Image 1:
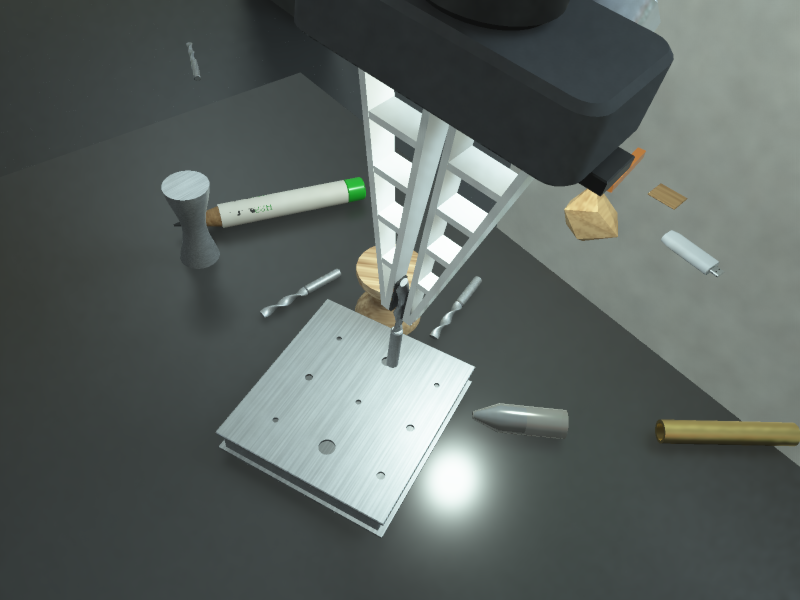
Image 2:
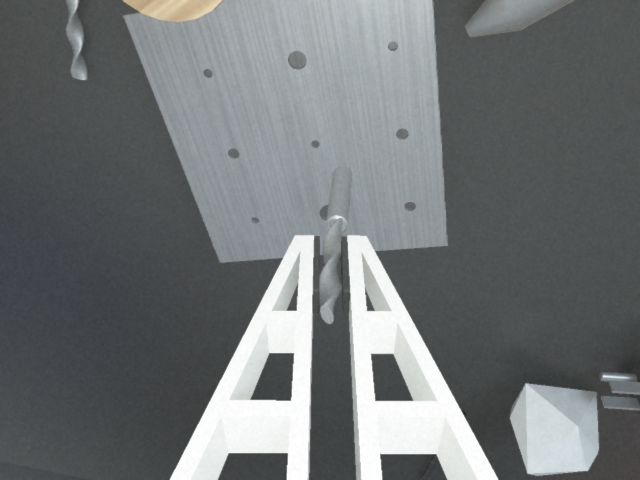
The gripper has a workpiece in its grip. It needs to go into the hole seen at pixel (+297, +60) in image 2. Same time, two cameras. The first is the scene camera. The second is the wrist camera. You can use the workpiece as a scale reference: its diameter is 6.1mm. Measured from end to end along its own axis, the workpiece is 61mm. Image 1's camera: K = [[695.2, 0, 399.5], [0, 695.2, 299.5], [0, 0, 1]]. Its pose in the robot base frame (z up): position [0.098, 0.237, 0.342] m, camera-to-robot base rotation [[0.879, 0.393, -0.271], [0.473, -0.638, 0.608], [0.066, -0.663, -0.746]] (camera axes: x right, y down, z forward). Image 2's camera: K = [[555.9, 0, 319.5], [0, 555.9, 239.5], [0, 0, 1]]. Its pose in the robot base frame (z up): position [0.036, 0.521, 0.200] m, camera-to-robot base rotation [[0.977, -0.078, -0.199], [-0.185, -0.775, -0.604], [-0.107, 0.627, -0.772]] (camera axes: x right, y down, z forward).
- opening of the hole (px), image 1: (386, 361)
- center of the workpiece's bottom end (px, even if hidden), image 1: (392, 363)
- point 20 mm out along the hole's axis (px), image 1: (388, 340)
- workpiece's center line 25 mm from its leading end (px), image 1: (396, 333)
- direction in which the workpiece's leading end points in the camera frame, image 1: [-0.09, 0.67, 0.74]
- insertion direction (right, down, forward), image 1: [-0.07, 0.66, 0.75]
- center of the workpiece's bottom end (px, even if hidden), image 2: (342, 173)
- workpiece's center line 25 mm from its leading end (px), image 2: (337, 220)
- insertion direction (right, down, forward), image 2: [0.11, -0.63, 0.77]
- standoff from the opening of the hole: 36.2 mm
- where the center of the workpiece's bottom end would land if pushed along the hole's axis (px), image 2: (350, 120)
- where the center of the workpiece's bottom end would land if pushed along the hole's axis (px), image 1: (388, 402)
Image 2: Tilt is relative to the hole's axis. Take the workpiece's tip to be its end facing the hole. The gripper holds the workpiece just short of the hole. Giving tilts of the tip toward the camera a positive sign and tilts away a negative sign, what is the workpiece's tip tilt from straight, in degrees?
-2°
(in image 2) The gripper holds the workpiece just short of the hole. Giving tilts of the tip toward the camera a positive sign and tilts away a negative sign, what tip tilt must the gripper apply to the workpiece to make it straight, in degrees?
+2°
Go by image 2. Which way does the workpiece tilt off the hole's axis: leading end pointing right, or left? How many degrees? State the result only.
1 deg left
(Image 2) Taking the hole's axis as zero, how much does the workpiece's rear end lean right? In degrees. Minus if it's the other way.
1
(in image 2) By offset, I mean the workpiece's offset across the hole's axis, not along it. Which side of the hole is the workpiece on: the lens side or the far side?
the far side
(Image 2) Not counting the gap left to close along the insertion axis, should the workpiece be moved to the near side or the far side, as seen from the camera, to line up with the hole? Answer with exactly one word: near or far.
near
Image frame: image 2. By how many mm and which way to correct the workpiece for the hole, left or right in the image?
22.9 mm left
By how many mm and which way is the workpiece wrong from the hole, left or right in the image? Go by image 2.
22.9 mm right
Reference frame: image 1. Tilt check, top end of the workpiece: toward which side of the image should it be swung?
Left
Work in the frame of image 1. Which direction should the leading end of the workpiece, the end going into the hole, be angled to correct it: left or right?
right
